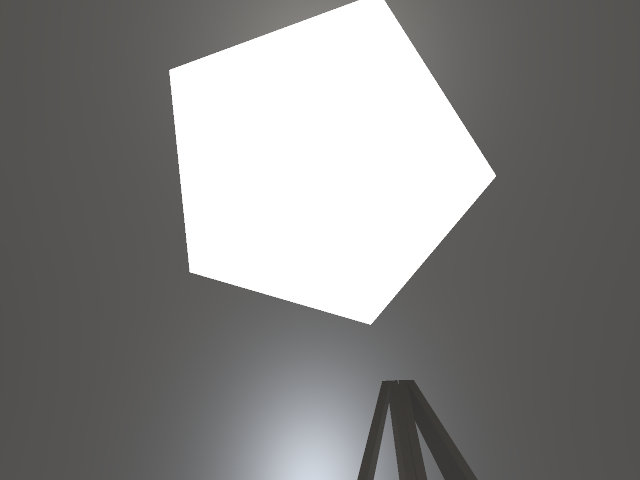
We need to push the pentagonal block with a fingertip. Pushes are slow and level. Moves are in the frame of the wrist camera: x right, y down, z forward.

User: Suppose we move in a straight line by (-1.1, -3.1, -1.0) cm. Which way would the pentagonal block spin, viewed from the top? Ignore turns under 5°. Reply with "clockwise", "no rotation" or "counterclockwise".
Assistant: no rotation

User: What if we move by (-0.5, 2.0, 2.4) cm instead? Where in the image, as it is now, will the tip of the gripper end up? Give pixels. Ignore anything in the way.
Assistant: (364, 439)

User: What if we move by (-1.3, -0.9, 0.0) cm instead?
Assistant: (336, 349)

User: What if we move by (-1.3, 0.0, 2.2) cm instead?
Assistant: (335, 364)

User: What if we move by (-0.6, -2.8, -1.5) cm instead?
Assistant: (377, 259)
